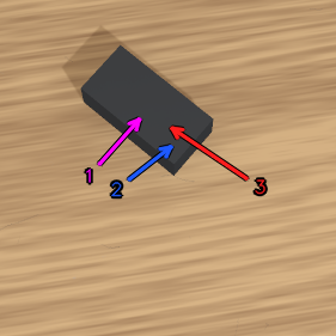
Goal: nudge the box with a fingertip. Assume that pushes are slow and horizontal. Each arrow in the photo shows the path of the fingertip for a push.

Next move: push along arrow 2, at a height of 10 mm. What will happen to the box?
It slides, and turns counterclockwise by about 30° (seen from above).
